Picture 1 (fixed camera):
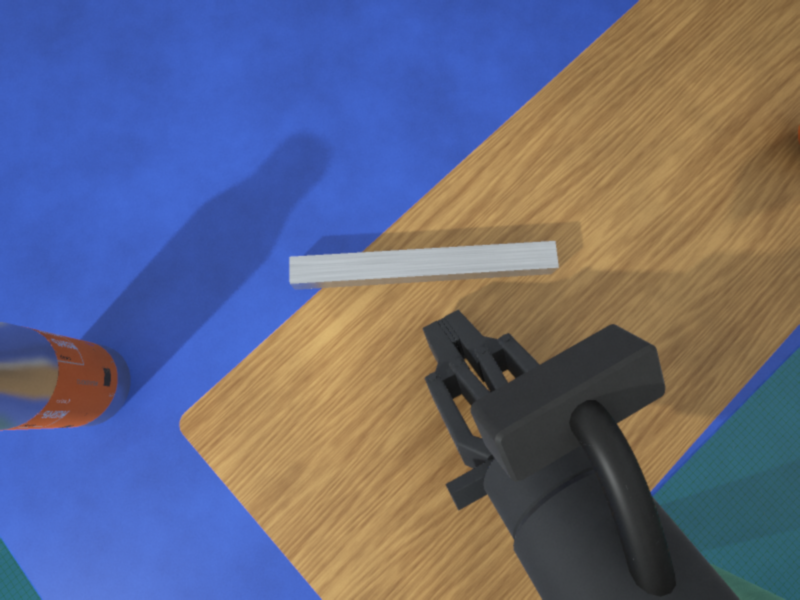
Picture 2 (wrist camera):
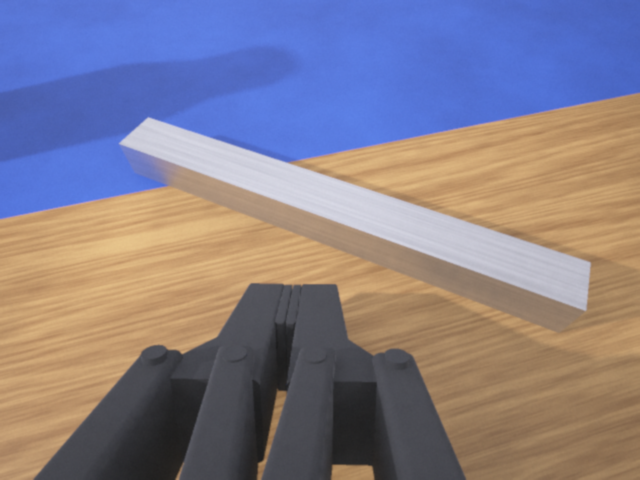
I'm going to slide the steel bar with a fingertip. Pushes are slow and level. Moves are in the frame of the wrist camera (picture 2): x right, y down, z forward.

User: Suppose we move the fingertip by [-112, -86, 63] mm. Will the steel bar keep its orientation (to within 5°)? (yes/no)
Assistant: yes

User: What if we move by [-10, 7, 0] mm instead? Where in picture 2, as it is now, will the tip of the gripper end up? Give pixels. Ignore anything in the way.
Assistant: [258, 341]

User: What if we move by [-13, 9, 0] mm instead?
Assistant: [249, 347]
